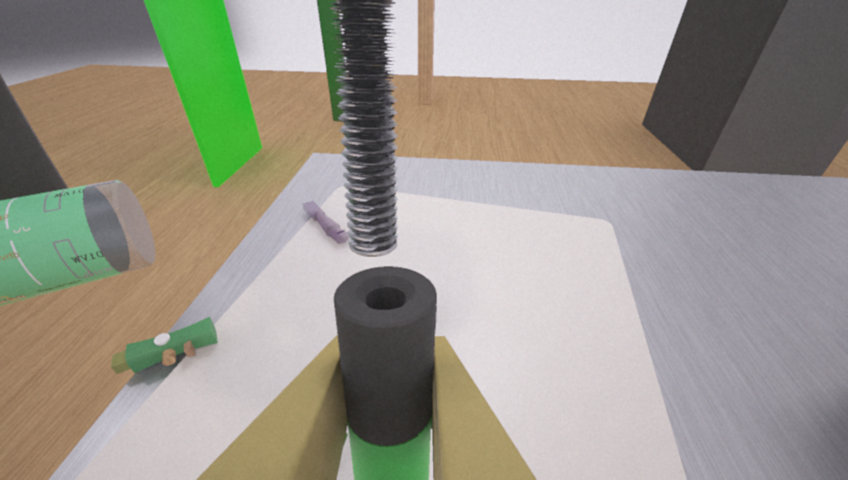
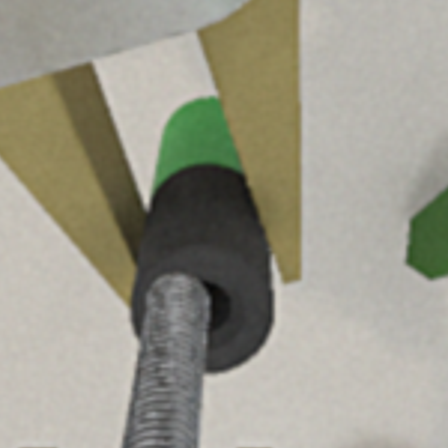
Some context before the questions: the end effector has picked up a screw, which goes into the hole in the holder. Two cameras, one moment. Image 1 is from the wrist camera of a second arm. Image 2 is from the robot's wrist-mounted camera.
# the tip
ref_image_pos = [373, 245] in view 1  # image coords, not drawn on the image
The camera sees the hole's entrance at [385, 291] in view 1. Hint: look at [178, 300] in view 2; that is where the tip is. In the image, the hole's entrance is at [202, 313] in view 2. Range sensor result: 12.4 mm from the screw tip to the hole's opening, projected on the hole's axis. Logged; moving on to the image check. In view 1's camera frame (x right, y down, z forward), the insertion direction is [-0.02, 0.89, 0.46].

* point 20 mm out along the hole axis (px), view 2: [196, 415]
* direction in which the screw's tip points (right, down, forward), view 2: [-0.01, -0.33, 0.94]
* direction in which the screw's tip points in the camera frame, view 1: [-0.03, 0.89, 0.46]
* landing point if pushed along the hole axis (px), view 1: [377, 326]
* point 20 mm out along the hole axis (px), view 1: [381, 165]
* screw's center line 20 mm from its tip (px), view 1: [365, 61]
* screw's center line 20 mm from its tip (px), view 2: [164, 416]
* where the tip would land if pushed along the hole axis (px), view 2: [183, 246]
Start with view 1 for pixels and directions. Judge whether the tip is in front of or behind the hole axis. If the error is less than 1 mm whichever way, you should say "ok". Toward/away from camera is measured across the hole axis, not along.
in front
